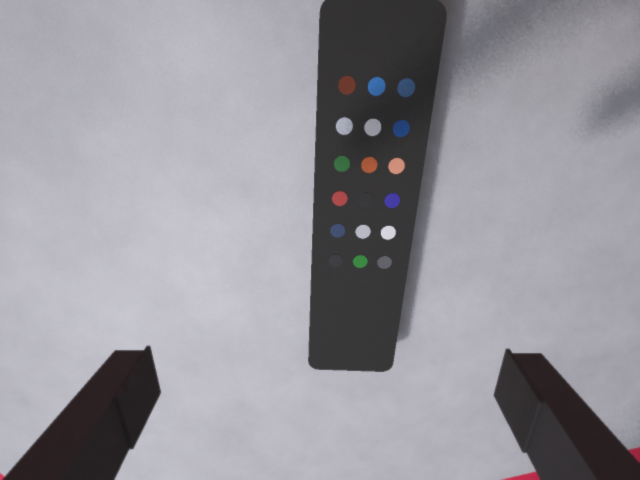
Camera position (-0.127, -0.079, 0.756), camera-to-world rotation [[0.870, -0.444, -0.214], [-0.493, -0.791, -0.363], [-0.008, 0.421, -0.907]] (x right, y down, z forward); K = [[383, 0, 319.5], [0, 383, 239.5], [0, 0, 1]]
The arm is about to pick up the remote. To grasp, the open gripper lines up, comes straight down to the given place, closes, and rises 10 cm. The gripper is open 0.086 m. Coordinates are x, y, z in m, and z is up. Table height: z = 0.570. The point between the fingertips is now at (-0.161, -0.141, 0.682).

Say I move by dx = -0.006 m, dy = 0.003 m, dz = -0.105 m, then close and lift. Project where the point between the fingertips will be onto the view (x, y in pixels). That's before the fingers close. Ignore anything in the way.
(312, 217)

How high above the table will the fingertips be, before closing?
0.008 m

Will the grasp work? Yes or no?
No

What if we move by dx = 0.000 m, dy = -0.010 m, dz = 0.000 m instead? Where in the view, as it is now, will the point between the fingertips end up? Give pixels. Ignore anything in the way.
(346, 397)

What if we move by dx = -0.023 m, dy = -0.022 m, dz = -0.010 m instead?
(297, 421)
